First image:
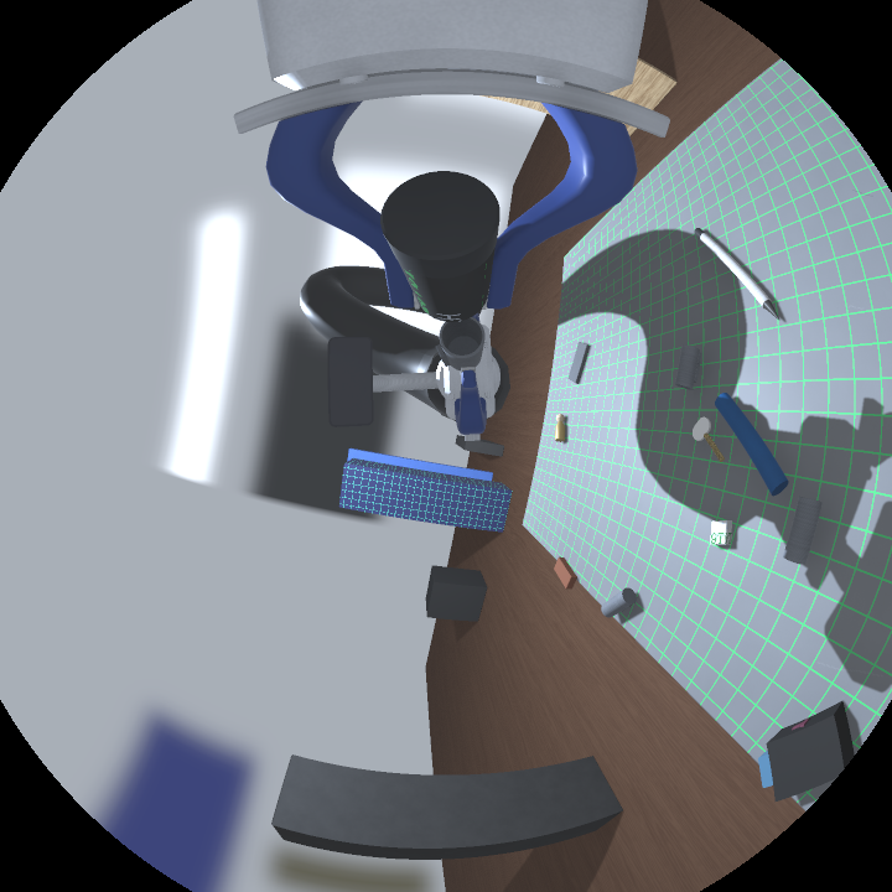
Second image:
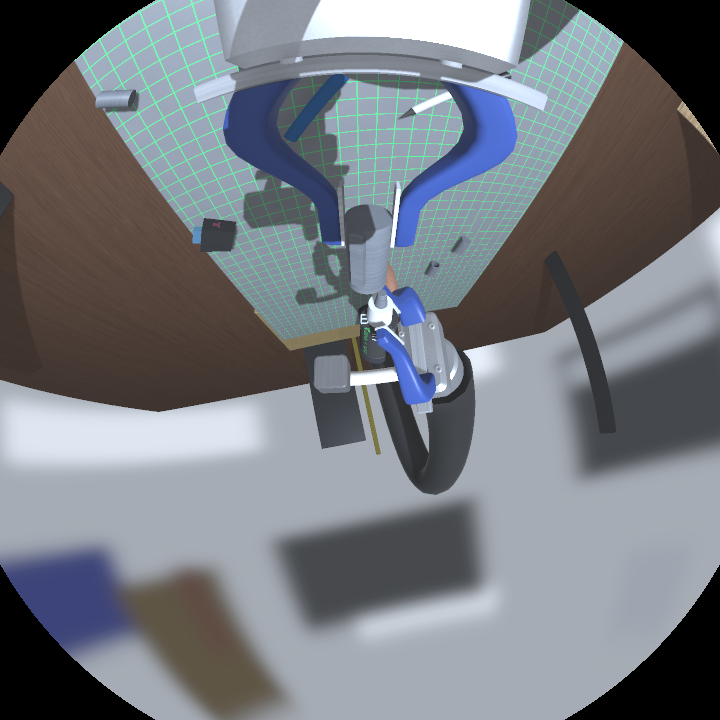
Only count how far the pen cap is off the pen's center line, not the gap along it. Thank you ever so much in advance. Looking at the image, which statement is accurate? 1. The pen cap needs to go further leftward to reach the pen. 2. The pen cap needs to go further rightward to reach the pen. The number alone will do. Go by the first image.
1

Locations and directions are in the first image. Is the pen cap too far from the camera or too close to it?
Too close to the camera, by 7.5 mm.

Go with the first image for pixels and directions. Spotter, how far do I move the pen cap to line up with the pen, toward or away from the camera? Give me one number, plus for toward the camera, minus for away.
-7.5 mm
